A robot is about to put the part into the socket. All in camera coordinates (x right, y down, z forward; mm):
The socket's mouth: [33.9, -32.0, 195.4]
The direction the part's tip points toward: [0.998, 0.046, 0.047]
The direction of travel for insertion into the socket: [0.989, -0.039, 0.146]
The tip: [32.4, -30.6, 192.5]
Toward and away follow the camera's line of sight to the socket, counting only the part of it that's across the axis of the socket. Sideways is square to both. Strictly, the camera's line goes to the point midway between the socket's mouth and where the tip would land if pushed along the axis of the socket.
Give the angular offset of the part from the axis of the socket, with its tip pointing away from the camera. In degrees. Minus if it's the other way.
-6.4
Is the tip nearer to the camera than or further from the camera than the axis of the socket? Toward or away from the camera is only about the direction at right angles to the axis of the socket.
nearer
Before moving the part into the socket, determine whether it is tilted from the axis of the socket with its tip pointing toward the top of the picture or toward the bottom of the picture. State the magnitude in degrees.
down, 3.9°
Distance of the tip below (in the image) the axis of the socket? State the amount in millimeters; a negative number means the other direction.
1
